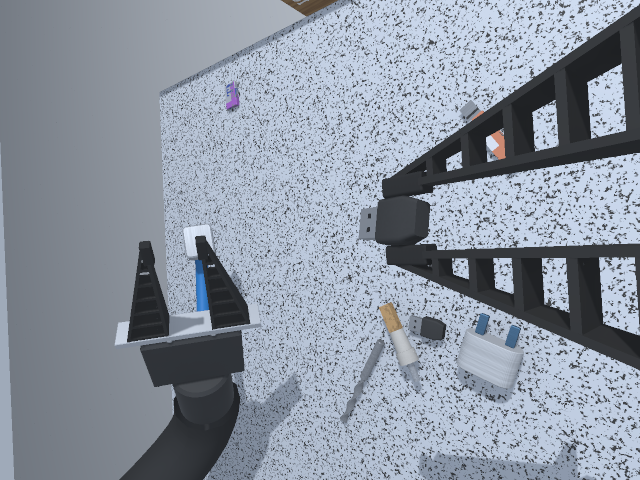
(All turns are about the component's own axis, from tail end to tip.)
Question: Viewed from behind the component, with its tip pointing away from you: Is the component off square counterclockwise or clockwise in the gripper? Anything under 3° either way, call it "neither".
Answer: Clockwise
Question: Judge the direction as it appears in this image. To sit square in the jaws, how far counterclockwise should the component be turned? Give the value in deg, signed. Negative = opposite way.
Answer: 10
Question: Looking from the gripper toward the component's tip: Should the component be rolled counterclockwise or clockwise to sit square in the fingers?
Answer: Counterclockwise
